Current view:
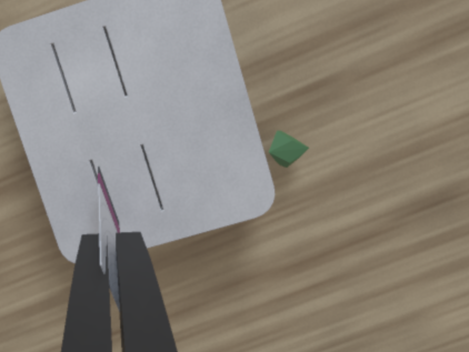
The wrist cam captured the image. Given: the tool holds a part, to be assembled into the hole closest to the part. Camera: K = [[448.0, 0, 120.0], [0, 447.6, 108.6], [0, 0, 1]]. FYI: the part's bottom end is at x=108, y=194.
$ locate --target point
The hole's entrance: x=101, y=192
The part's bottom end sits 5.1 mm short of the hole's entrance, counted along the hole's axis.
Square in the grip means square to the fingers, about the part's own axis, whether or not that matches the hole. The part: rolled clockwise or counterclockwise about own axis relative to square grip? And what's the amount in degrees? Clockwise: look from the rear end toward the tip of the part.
15.0° counterclockwise
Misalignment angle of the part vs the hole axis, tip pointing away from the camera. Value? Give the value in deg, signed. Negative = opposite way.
-16.0
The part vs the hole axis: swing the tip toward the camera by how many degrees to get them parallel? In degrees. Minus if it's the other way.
-16.0
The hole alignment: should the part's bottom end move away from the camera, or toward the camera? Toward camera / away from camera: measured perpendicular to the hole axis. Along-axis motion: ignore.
away
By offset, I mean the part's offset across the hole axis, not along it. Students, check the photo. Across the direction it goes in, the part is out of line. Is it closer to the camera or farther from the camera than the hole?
Closer
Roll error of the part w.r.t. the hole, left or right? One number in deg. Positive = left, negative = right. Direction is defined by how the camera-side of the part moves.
-1.8
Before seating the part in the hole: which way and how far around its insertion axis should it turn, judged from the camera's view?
counterclockwise 1.8°
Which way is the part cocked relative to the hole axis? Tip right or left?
left
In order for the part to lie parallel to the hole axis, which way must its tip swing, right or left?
right
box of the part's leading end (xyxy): [98, 167, 118, 220]
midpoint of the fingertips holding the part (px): x=111, y=243
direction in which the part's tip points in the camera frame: [-0.06, -0.43, 0.90]
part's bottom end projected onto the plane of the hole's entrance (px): x=109, y=190
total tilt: 18.8°
